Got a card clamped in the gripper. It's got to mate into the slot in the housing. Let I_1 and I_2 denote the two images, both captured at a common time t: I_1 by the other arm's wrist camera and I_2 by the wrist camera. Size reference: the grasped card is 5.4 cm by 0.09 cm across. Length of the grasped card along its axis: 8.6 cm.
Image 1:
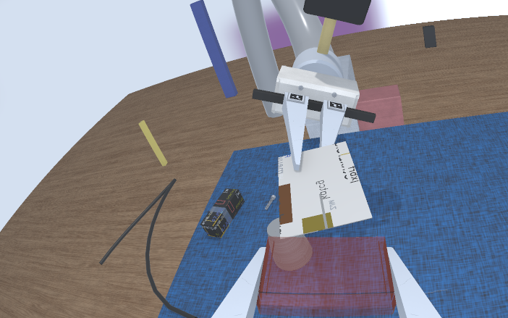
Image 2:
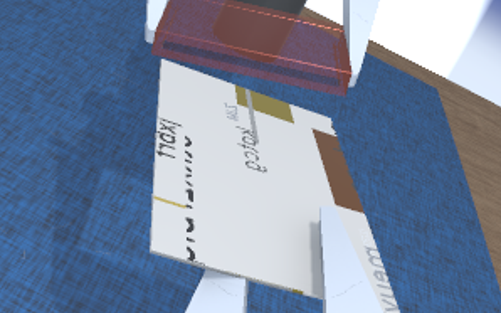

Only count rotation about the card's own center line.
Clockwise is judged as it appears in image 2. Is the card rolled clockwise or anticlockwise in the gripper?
clockwise

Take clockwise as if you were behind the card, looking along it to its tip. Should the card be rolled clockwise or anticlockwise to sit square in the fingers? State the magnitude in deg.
24° anticlockwise

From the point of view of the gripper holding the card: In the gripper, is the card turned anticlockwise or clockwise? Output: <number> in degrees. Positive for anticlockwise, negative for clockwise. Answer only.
-24

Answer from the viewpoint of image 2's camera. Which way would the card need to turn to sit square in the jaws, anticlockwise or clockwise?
anticlockwise
